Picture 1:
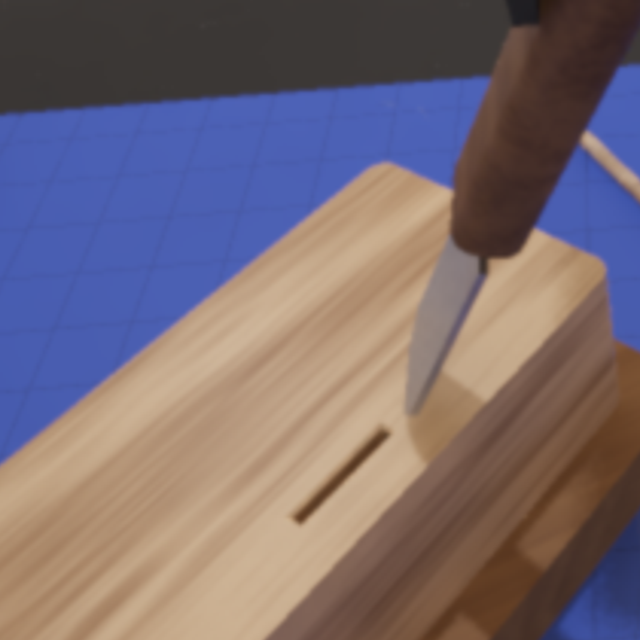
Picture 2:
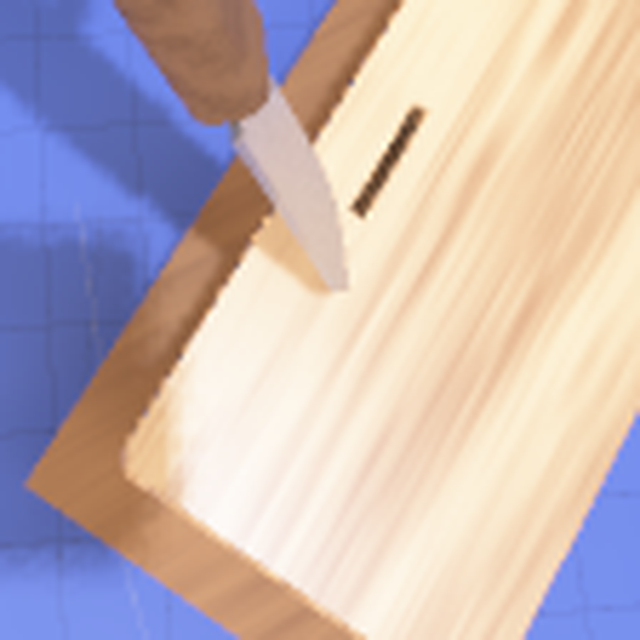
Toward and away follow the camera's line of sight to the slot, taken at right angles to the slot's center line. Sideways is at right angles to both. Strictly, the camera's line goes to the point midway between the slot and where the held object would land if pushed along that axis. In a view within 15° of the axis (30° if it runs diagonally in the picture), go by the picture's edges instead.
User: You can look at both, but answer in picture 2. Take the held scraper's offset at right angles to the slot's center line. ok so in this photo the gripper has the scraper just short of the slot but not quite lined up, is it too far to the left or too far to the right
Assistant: too far to the left
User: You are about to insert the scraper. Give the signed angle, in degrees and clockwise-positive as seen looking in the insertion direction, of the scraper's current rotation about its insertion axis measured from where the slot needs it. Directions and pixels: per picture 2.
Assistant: -39°
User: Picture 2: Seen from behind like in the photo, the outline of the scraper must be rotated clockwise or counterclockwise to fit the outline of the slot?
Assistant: clockwise
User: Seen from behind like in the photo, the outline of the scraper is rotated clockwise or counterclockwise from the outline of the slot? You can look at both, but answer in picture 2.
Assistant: counterclockwise
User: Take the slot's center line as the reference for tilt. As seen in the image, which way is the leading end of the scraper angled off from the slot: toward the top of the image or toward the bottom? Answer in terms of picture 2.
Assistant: bottom
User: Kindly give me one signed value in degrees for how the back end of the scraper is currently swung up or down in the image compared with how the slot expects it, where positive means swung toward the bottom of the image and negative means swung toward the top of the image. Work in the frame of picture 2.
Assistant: -14°
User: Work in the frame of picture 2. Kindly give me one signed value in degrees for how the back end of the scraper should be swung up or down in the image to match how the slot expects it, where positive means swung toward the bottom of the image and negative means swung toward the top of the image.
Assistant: +14°
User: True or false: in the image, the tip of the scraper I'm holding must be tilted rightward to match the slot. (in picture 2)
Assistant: False
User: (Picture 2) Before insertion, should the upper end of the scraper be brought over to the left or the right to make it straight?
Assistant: right
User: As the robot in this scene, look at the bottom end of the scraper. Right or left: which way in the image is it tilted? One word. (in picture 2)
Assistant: right
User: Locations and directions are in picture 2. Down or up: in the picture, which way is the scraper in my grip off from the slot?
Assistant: down
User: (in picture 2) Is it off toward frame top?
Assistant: No
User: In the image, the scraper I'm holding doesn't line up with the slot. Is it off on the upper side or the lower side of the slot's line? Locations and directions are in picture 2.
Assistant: lower
